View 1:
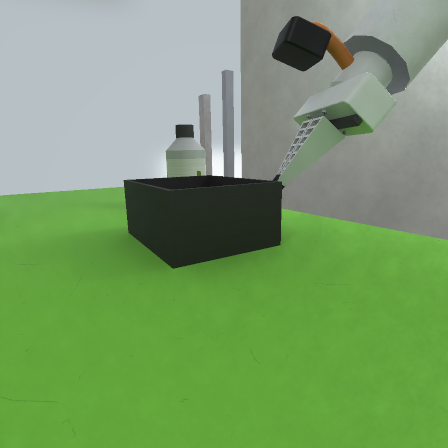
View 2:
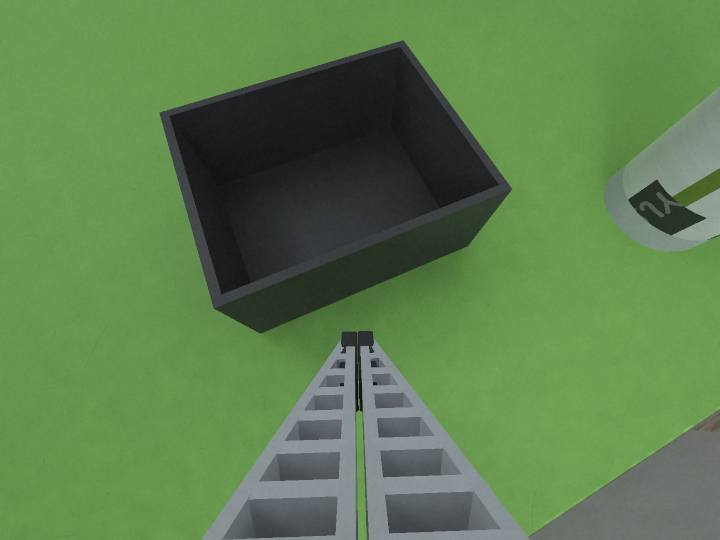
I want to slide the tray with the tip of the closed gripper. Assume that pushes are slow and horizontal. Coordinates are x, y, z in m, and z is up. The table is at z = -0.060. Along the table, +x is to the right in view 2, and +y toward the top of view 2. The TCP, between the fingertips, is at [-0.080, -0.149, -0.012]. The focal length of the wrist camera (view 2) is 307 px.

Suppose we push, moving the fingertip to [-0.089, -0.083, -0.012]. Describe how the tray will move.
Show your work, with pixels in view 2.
The push goes from [357, 344] to [336, 196].
In view 2, it goes mostly up.
The center of mass is at [332, 194]. Projected to the push's height, it's at [328, 162].
The push's line passes through the center of mass.
Pushing up, through the center of mass, slides it with almost no turn.
Answer: It slides along with almost no turn.

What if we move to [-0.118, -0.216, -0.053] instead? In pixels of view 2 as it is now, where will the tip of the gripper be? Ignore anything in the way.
[266, 518]

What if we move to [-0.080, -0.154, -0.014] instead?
[357, 358]

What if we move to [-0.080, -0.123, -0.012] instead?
[357, 279]

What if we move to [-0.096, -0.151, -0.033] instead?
[319, 355]

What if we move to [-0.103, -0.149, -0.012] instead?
[295, 343]

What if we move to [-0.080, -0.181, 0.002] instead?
[357, 448]

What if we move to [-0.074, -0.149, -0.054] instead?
[368, 354]

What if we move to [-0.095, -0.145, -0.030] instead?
[321, 340]
